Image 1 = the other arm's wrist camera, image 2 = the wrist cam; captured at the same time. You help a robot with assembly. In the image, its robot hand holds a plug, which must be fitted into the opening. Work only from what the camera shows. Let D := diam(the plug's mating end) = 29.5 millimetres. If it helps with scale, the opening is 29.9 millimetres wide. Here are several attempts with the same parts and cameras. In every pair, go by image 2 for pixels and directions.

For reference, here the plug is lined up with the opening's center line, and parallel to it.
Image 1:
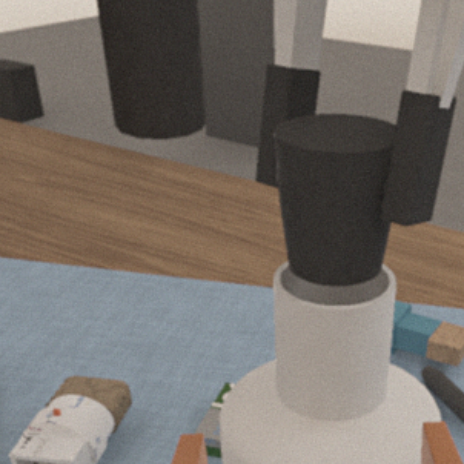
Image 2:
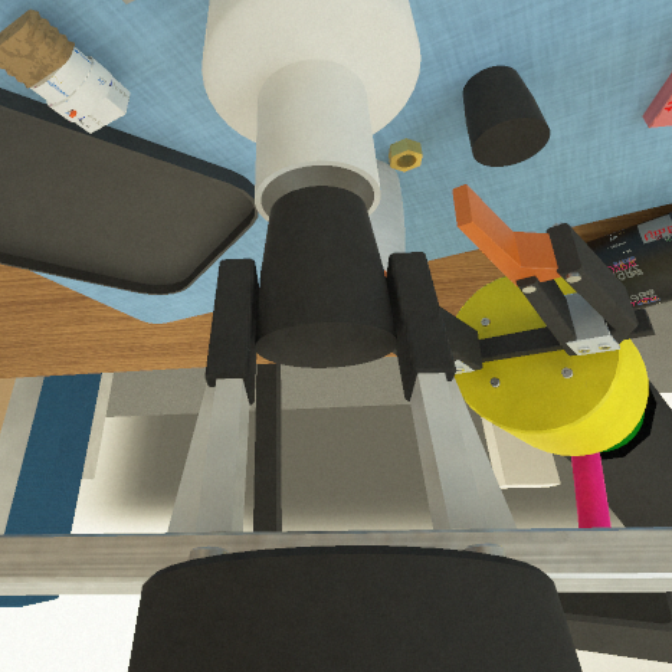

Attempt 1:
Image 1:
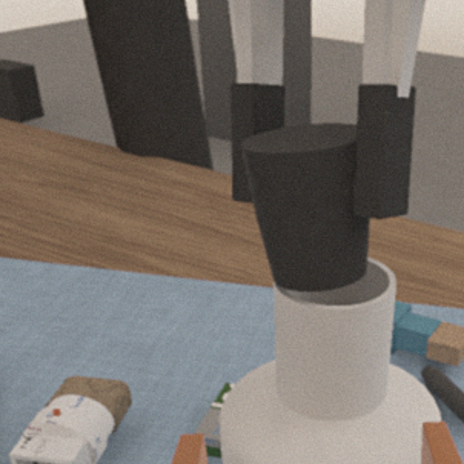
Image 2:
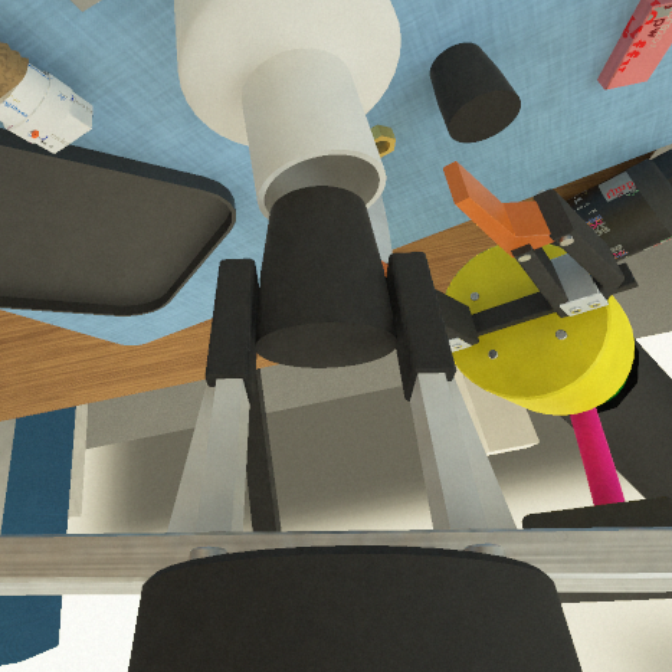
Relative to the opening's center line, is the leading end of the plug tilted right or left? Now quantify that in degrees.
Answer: 8 degrees right
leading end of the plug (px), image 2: (318, 214)
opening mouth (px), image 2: (322, 193)
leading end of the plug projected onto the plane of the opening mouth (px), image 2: (315, 205)
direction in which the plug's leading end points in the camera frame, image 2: [-0.01, -0.84, 0.54]

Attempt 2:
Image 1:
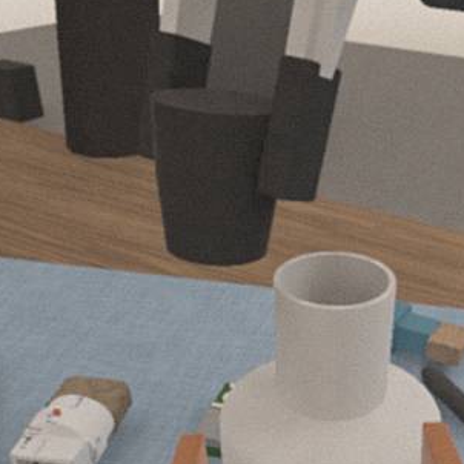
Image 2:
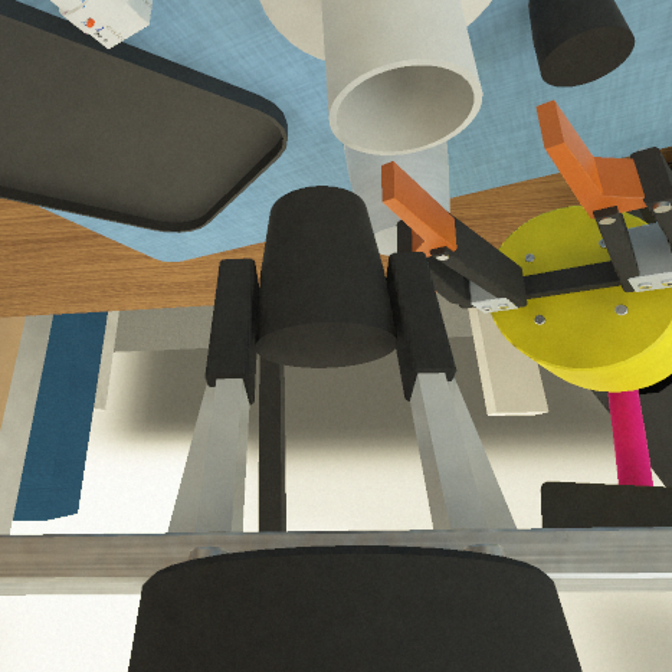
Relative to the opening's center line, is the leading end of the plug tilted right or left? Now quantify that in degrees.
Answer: 1 degree left
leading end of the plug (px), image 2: (318, 214)
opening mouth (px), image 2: (403, 113)
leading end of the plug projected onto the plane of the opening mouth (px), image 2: (316, 174)
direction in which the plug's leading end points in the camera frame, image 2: [-0.01, -0.84, 0.54]
